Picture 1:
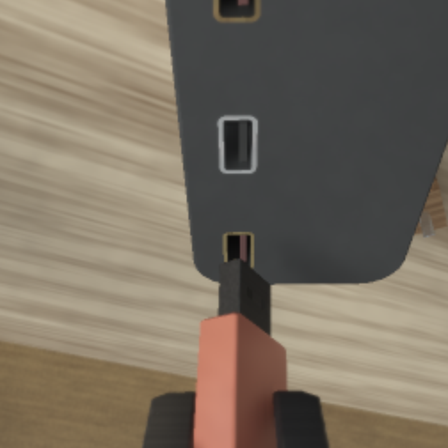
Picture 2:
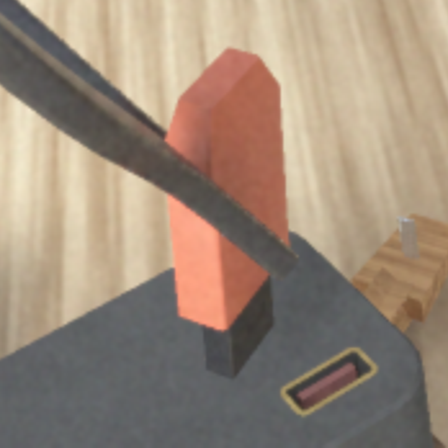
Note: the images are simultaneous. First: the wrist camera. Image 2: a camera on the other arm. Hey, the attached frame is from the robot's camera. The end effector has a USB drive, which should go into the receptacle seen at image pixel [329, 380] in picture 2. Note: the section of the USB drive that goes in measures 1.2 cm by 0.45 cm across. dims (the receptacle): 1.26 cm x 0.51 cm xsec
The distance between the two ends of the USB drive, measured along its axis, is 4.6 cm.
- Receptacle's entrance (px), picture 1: (238, 251)
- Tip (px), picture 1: (246, 274)
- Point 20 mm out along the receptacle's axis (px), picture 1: (239, 334)
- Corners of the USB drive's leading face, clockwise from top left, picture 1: (219, 263), (240, 257), (271, 284), (250, 289)
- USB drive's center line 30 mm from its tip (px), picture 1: (244, 440)
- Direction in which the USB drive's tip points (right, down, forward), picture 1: [0.02, -0.82, 0.57]
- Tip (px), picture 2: (240, 347)
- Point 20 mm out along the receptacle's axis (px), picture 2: (312, 279)
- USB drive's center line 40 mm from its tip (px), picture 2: (222, 116)
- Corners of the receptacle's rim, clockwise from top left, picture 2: (284, 391), (354, 350), (374, 370), (303, 412)
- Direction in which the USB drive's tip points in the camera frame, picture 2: [0.05, 0.89, 0.45]
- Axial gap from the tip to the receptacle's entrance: 14 mm
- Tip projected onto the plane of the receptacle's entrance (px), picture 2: (254, 417)
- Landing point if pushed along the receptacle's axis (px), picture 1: (245, 216)
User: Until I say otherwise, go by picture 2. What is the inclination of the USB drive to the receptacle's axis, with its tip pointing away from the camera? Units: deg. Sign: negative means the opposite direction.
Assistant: -1
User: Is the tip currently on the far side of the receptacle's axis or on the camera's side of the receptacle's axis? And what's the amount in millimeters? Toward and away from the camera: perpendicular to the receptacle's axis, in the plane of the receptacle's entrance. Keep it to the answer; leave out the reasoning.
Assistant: Camera's side, 4 mm
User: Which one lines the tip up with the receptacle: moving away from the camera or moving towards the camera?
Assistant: Away
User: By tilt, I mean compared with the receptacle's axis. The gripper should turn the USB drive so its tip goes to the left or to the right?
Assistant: So the tip goes to the right.
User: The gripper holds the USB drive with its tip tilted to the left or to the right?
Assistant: The tip is tilted to the left.
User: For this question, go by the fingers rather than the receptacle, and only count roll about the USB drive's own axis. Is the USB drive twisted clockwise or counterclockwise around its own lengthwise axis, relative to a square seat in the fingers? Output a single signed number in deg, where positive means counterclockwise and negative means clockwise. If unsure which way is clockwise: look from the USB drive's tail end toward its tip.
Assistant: +29
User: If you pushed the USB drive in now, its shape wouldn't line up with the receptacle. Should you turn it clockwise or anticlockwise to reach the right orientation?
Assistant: Turn it clockwise.
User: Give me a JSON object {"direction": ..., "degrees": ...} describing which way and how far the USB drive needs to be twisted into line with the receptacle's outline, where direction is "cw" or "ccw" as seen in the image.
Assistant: {"direction": "cw", "degrees": 29}
